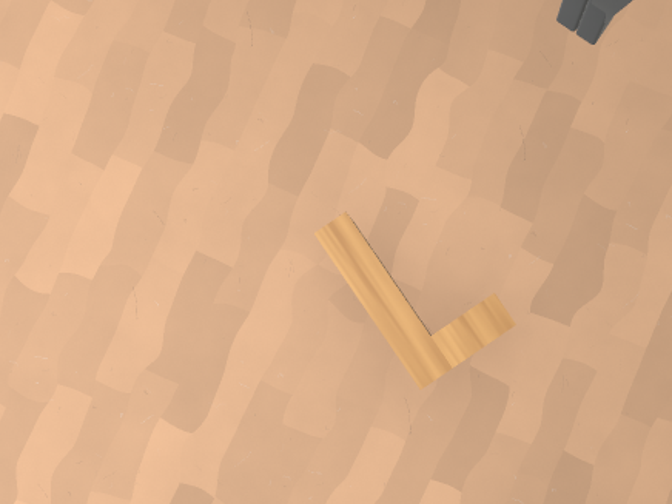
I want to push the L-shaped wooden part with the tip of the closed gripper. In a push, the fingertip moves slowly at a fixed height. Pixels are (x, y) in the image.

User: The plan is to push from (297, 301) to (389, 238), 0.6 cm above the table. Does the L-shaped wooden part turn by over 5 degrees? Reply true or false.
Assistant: true
